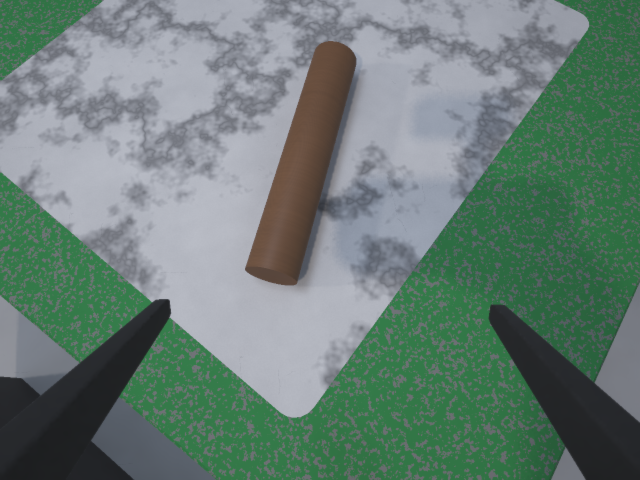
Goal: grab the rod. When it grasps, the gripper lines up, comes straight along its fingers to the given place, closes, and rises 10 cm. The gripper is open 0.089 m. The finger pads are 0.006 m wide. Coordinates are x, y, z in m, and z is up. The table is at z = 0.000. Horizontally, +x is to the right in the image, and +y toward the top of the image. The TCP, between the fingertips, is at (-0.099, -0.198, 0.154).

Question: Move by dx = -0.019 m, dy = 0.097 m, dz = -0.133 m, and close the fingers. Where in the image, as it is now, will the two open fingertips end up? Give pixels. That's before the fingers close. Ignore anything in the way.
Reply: (231, 202) and (366, 204)

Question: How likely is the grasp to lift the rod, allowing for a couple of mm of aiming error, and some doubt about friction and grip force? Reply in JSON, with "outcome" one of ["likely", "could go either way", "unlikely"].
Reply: {"outcome": "could go either way"}

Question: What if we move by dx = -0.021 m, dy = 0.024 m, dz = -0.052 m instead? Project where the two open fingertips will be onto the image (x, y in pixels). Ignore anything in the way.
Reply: (171, 276) and (385, 279)

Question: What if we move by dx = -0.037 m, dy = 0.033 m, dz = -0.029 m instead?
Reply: (111, 236) and (348, 239)

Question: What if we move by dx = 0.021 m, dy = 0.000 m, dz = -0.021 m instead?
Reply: (256, 319) and (531, 324)

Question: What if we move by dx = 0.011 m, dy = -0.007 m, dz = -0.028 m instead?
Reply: (229, 345) and (496, 350)

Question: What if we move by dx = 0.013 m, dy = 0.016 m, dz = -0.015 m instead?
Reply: (230, 266) and (505, 270)

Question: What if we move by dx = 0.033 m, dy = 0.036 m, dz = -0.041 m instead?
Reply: (297, 239) and (521, 242)

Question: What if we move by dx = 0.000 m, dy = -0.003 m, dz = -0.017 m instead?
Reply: (188, 328) and (471, 333)
